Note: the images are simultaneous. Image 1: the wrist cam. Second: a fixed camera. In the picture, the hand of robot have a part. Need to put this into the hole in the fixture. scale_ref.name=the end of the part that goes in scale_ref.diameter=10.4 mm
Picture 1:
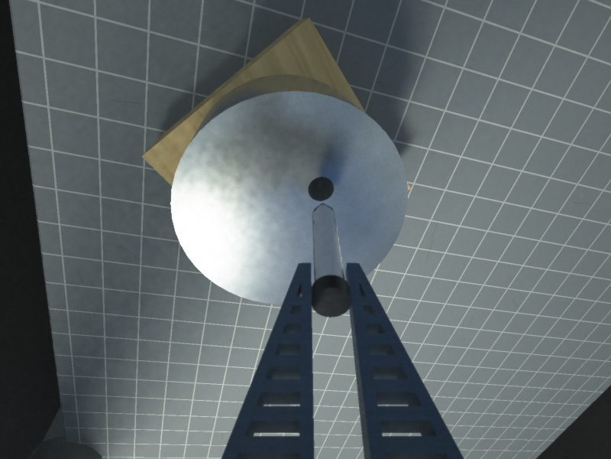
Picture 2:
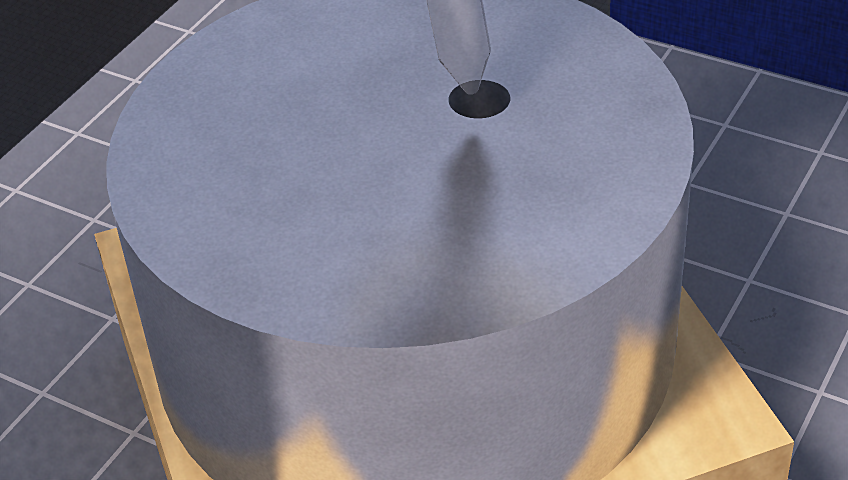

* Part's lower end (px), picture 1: (322, 205)
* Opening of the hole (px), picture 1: (321, 189)
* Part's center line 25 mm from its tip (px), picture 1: (325, 233)
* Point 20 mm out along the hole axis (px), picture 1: (328, 207)
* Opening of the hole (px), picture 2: (479, 98)
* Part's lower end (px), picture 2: (471, 90)
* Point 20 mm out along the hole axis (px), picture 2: (476, 17)
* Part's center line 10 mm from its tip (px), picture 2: (463, 49)
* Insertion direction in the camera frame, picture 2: [0.05, 0.73, 0.69]
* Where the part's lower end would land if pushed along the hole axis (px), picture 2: (472, 115)
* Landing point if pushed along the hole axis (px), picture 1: (320, 199)
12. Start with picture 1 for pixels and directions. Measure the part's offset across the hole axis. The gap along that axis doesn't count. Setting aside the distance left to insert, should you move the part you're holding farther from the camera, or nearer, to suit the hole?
Nearer
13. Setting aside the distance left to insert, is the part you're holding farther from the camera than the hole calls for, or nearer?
Farther
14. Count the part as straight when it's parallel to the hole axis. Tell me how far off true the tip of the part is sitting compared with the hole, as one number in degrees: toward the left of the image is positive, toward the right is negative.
-7°
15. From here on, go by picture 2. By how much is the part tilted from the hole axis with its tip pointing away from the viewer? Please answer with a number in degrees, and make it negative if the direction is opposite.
0
